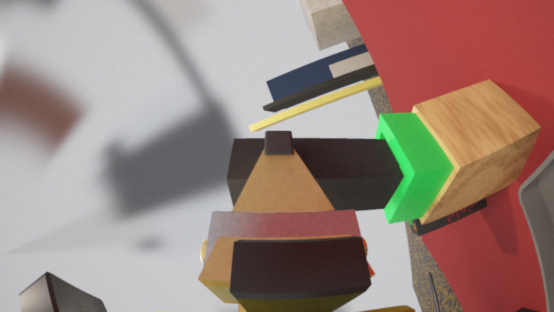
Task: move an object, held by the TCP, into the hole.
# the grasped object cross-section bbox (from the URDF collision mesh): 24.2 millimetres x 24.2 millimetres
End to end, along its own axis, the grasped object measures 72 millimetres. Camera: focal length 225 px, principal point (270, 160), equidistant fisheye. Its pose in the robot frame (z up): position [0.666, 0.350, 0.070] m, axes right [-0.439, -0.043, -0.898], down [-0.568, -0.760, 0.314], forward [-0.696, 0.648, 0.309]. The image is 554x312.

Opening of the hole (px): (384, 164)
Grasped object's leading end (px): (385, 174)
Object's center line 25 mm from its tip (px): (338, 175)
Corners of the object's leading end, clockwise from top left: (385, 139), (404, 176), (384, 208), (371, 172)
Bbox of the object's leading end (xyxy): [371, 139, 404, 208]
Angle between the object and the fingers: 90°
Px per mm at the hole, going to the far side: 0.8
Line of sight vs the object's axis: 61°
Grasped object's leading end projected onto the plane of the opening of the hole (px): (391, 173)
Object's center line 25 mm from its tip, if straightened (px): (337, 179)
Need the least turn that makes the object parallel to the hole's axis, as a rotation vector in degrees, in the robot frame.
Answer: [1, -6, 0]
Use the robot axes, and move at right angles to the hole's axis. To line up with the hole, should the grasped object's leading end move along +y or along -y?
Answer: +y
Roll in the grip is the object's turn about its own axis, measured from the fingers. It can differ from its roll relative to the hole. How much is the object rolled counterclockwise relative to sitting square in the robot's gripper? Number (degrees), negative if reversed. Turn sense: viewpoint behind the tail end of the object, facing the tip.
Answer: 0
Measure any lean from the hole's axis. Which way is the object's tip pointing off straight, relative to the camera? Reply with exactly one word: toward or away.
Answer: away
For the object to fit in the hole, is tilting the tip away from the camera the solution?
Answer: No
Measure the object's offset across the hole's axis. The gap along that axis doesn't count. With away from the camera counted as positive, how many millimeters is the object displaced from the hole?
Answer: -7 mm
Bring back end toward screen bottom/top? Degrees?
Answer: Toward screen bottom, 4°
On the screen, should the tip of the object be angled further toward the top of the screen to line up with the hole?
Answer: Yes
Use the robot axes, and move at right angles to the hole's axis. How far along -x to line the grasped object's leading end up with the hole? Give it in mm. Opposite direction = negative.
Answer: 3
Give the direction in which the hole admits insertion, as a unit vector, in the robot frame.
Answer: [-0.33, -0.03, -0.94]
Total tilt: 6°
